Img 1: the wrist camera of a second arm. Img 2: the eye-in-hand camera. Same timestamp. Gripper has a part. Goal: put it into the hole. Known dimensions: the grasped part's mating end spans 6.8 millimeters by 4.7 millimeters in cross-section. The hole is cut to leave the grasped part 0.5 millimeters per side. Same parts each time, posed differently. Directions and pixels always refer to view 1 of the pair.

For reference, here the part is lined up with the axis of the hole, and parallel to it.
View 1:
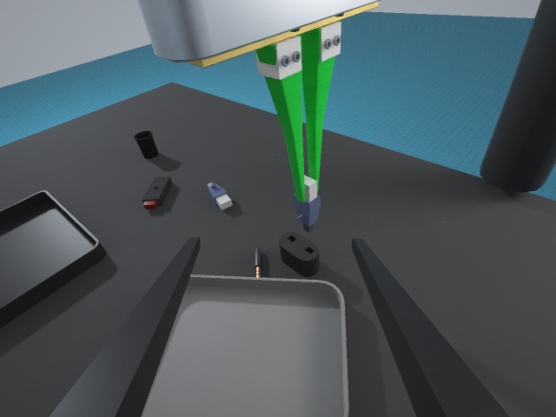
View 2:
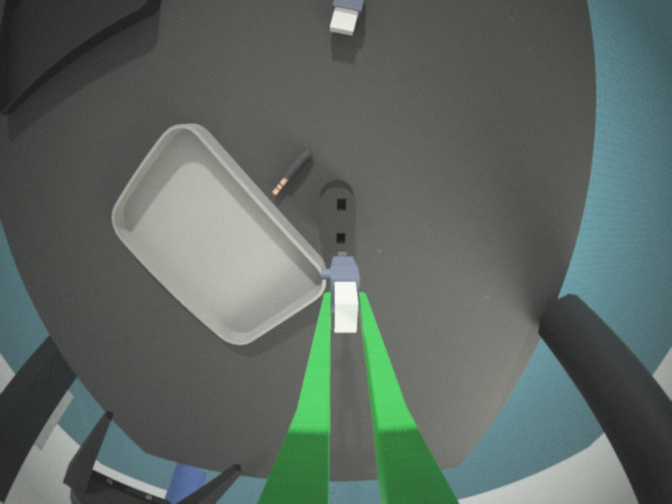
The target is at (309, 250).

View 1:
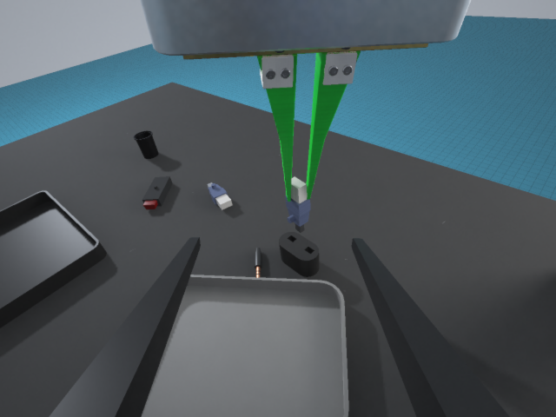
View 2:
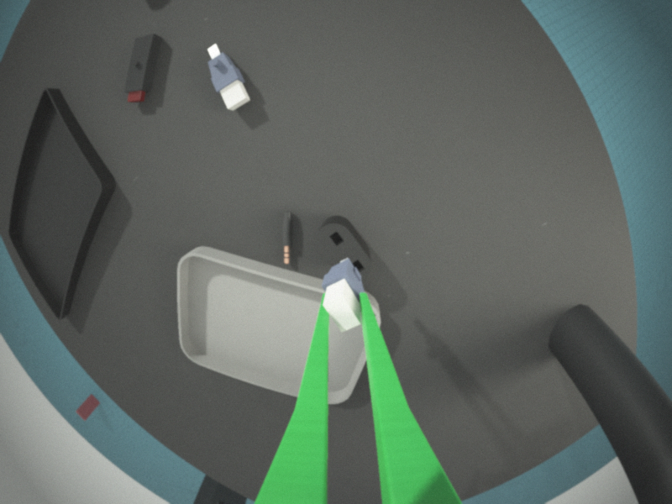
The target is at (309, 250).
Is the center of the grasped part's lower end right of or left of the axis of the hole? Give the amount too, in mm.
Left, 7.3 mm

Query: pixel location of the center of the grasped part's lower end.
(299, 229)

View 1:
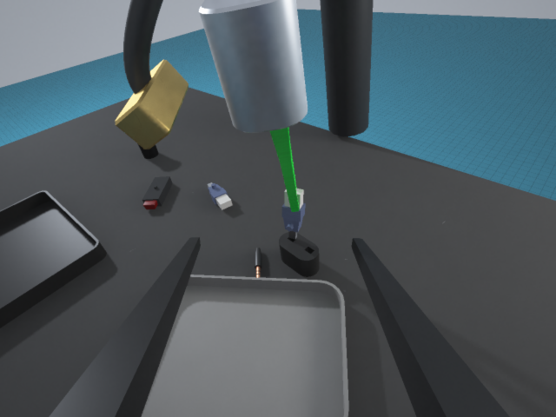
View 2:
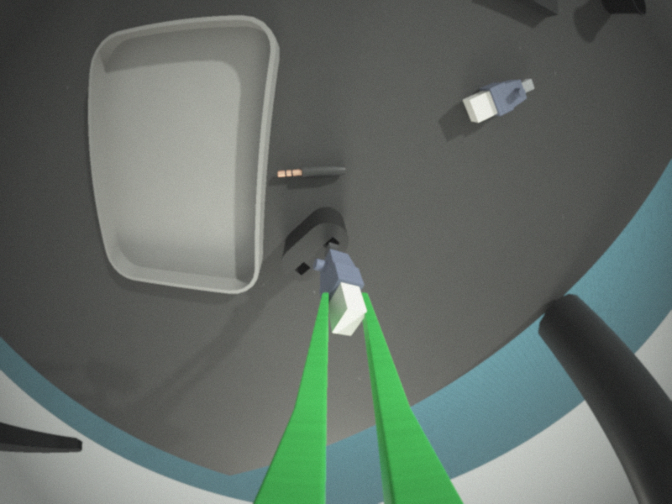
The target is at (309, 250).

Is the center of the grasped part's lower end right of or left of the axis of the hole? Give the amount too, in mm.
Left, 14.3 mm

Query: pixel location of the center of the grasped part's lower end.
(293, 237)
